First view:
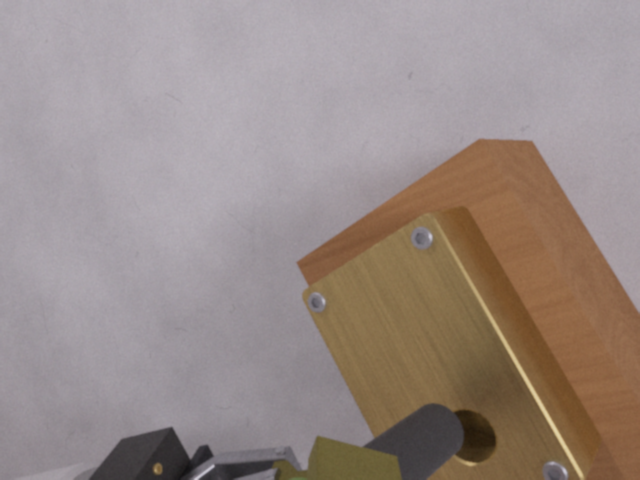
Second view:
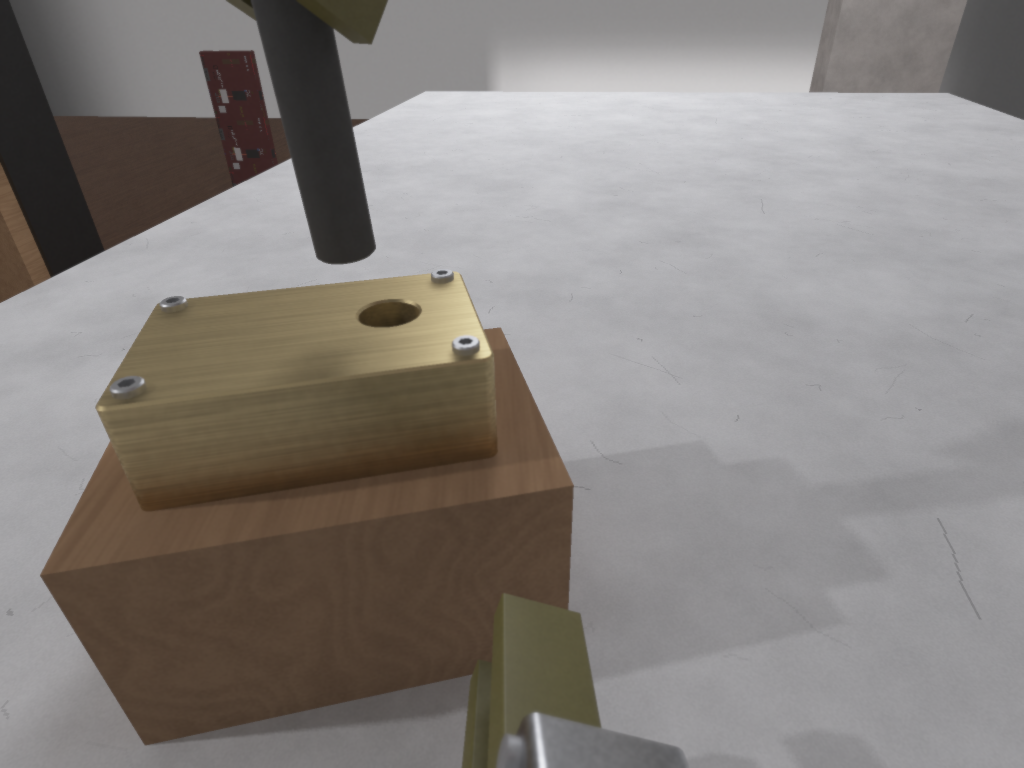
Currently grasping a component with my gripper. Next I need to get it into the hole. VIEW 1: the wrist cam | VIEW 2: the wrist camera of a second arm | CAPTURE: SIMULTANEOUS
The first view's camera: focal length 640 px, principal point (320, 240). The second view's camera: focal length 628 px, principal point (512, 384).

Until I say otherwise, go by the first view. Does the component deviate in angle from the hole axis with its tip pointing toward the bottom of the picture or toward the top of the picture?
down
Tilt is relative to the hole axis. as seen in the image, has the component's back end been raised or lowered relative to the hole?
it's been raised.
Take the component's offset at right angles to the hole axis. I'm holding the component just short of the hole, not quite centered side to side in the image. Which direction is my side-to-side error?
Leftward.
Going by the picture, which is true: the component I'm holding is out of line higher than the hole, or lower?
higher
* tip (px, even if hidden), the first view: (438, 429)
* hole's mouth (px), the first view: (468, 437)
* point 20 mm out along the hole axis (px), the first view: (439, 468)
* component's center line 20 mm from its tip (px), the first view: (400, 458)
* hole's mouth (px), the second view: (388, 312)
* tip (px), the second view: (346, 253)
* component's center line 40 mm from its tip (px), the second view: (303, 58)
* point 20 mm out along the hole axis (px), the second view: (377, 231)
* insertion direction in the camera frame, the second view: [0.02, 0.85, 0.53]
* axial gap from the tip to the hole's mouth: 14.9 mm
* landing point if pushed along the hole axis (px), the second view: (356, 312)
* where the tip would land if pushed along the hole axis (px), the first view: (460, 408)
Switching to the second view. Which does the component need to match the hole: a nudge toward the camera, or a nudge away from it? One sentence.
It needs a nudge toward the camera.
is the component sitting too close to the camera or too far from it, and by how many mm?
too far from the camera, 2.1 mm
